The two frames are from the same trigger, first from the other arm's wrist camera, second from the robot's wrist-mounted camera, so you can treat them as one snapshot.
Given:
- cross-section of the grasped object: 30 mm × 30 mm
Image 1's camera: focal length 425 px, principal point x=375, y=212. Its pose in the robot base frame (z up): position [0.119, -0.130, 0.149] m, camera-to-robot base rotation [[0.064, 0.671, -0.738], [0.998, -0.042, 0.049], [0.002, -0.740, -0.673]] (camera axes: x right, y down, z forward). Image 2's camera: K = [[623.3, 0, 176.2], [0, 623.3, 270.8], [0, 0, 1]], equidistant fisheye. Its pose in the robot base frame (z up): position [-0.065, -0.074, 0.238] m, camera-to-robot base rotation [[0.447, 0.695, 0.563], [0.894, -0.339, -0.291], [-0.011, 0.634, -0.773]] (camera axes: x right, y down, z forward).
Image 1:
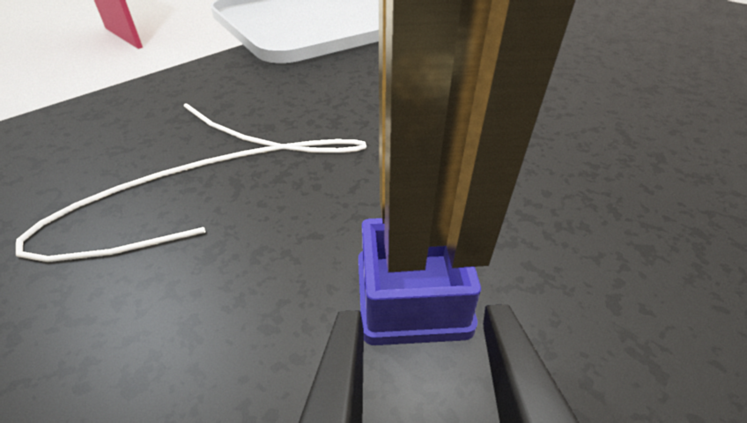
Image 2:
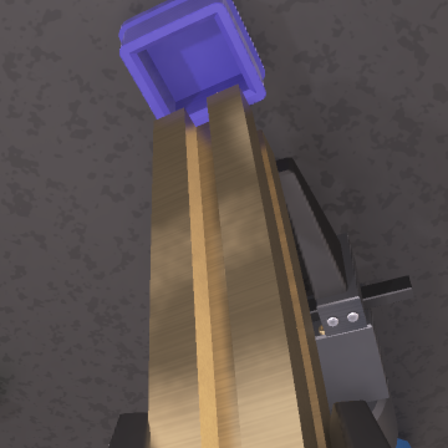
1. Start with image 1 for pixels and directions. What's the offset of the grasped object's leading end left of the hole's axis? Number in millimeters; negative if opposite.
-3.7

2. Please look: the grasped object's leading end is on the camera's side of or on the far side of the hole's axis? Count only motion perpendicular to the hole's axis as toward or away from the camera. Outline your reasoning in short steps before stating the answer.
Image 1: tip at x=430, y=230, hole at x=417, y=252
Image 2: tip at x=215, y=137, hole at x=194, y=73
Let g be the gap along the axis, d the offset away from image 1's camera, and s the offset to the right in image 1
s ≈ 3.7 mm
In image 1 it looks 7.6 mm out along the axis: 0.68 g + 0.74 d - 0.01 s = 7.6
In image 2 it looks 21.5 mm out along the axis: 0.36 g - 0.92 d - 0.18 s = 21.5
Solving: g = 26.3 mm, d = -13.8 mm
Answer: camera's side

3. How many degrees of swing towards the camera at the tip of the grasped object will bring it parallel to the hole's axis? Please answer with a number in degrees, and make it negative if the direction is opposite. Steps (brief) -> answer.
Tip at x=430, y=230
50 mm back along its center line: x=448, y=92
If it were straight, that would be at x=448, y=81
The difference has a component of 10.0 px towards the camera
At about 1.92 px/mm, that's 10.0 / 1.92 = 5.2 mm
Its tail end leans asin(5.2 / 50) = 6° that way, so its tip points away from the camera
Answer: +6
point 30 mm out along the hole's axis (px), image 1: x=423, y=192
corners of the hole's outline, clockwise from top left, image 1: x=375, y=227, x=448, y=223, x=464, y=282, x=380, y=286
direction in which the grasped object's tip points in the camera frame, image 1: [0.01, 0.67, 0.75]
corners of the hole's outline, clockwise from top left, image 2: x=136, y=55, x=214, y=19, x=249, y=91, x=175, y=123
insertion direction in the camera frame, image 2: [0.01, -0.63, 0.77]
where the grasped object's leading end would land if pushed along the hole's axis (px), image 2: x=212, y=104
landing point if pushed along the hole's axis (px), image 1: x=424, y=282

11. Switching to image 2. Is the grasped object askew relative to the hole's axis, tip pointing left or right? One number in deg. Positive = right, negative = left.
-1
